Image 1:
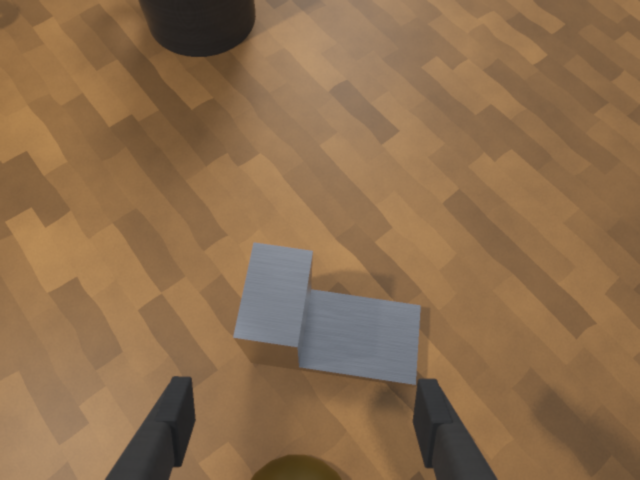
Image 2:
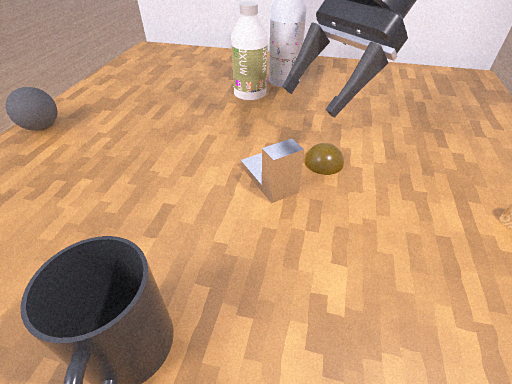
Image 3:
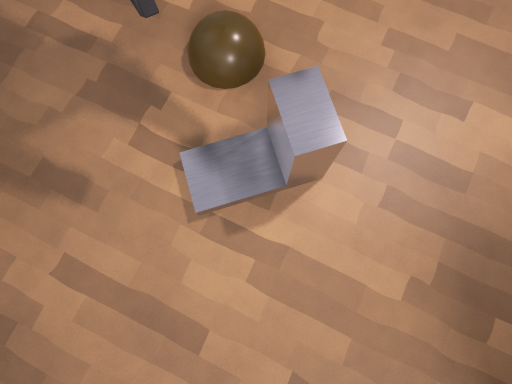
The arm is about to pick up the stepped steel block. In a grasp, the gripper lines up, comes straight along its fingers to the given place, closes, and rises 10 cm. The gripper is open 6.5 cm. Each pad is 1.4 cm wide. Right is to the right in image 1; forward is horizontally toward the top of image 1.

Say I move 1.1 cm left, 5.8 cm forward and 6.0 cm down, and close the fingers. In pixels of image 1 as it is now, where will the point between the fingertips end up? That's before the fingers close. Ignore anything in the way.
(282, 277)

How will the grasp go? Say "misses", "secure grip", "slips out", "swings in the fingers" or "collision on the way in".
secure grip

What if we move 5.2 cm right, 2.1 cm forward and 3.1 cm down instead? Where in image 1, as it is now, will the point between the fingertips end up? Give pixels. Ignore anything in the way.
(444, 348)

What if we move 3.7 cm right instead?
(431, 399)

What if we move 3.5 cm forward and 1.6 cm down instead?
(306, 298)

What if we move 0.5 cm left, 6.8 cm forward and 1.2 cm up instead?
(291, 177)
